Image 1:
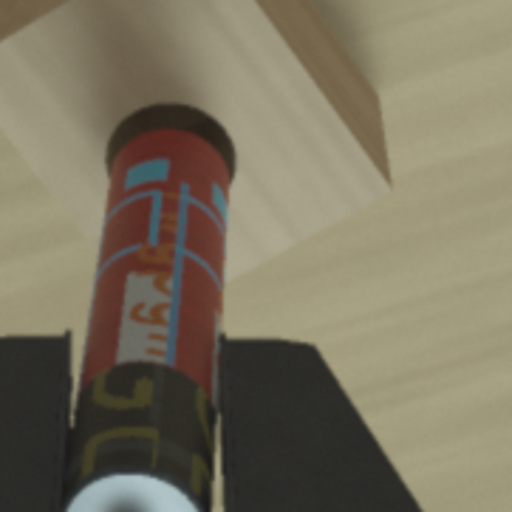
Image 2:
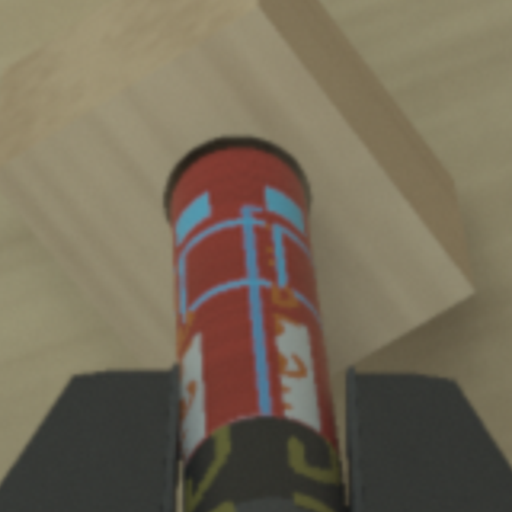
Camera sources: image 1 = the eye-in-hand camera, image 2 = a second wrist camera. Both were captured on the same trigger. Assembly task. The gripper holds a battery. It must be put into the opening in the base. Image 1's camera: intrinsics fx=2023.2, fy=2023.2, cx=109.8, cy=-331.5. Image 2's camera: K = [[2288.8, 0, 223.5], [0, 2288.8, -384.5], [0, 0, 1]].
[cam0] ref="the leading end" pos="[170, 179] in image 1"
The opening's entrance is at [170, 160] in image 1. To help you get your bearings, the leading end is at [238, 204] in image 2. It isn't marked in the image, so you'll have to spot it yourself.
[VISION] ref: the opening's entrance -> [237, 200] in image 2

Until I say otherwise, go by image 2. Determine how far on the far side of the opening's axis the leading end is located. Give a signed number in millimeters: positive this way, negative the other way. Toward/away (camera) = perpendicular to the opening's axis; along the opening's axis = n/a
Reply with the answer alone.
-0.7
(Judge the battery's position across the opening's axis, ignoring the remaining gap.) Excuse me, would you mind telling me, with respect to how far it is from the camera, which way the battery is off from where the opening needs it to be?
Too near the camera
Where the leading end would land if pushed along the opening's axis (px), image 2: [237, 192]
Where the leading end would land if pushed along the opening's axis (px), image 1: [170, 168]
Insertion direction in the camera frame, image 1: [0.05, -0.31, 0.95]
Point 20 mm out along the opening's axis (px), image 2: [242, 356]
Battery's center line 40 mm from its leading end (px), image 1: [137, 491]
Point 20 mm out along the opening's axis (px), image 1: [164, 295]
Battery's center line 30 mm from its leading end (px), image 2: [260, 457]
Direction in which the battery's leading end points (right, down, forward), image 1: [0.08, -0.30, 0.95]
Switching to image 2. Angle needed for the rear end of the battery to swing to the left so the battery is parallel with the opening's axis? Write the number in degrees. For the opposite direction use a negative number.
2
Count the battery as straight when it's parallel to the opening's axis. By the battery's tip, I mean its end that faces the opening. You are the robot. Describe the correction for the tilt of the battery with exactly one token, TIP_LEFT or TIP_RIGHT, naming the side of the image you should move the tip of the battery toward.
TIP_RIGHT
